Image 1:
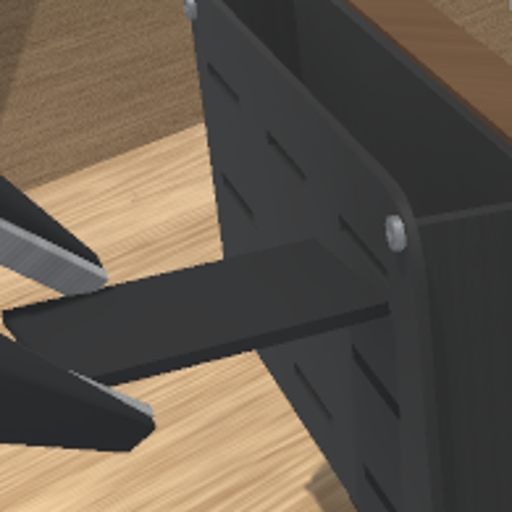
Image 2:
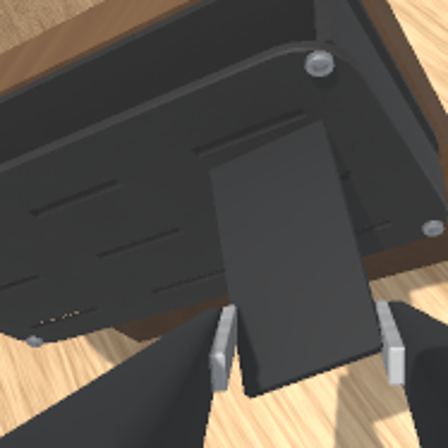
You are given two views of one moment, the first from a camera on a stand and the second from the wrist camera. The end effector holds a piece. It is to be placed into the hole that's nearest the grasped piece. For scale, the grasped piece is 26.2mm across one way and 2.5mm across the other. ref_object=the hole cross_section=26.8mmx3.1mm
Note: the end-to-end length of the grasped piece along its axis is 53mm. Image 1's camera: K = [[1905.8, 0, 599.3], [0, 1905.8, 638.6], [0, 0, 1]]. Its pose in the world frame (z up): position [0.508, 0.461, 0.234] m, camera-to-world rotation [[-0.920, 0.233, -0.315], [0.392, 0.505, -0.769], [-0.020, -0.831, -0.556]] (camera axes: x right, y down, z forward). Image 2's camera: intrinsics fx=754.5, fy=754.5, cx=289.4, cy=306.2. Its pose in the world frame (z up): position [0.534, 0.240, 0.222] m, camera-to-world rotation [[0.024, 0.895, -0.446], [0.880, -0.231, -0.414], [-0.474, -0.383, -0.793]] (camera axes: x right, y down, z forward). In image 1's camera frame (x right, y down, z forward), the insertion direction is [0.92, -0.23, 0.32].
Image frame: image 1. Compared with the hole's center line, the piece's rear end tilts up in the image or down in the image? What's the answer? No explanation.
down
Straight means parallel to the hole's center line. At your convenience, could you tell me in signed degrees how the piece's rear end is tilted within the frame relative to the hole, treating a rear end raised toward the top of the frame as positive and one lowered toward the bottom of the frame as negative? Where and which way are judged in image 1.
-3°
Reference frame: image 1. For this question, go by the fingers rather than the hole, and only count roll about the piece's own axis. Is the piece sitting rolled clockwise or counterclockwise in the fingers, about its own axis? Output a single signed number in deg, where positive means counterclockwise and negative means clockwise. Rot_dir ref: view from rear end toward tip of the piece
22
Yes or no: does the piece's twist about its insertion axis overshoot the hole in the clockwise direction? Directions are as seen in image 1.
Yes
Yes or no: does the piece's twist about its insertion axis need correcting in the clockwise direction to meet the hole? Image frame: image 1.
No
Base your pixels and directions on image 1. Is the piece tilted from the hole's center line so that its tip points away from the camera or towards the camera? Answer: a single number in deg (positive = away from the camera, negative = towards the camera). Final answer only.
9
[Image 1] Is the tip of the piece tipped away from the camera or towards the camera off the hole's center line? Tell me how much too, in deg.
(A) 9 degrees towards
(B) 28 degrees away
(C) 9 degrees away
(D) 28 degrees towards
C
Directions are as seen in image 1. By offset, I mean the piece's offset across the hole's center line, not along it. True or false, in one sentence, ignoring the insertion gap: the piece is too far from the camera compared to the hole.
False, it is not too far from the camera.
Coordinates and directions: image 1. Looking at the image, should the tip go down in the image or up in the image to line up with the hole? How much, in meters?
up, 0.0038 m
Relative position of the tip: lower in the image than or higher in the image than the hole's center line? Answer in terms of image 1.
lower
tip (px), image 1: x=351, y=275
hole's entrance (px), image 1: x=362, y=249
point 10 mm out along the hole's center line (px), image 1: x=303, y=260
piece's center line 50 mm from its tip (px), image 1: x=53, y=348
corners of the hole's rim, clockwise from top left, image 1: x=338, y=213, x=387, y=270, x=388, y=288, x=340, y=230
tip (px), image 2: x=266, y=148
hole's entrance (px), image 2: x=247, y=133
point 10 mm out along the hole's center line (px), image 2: x=247, y=172
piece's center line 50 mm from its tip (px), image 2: x=310, y=356
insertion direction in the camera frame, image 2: [-0.02, -0.89, 0.45]
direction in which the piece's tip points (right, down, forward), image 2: [-0.17, -0.84, 0.52]
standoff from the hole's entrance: 0.0031 m
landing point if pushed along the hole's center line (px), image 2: x=266, y=136
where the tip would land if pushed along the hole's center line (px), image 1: x=370, y=272
